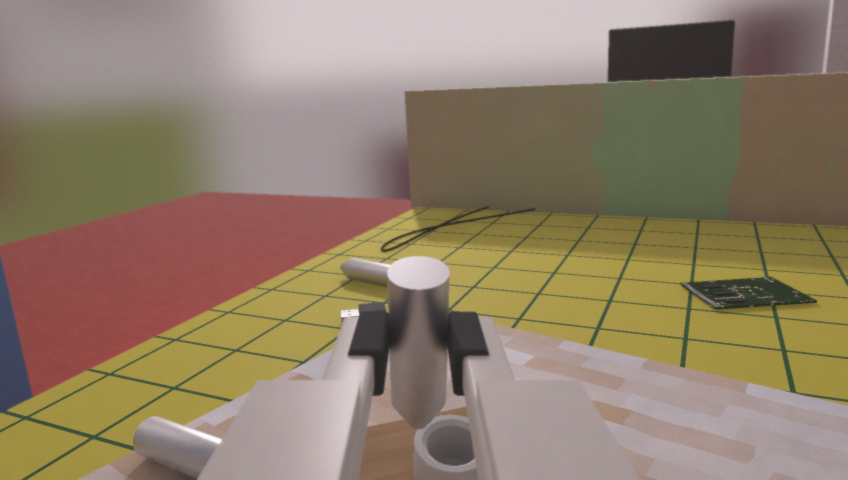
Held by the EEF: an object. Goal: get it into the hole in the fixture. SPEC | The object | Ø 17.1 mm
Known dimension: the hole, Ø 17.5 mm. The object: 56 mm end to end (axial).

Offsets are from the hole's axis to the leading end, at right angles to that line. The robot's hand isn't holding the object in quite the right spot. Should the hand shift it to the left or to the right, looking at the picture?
It should shift it to the right.
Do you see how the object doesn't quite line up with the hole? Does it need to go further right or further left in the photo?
It needs to go further right.
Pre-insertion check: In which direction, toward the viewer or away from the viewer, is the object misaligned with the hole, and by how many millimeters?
Toward the viewer, 3.7 mm
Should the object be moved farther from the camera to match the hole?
Yes
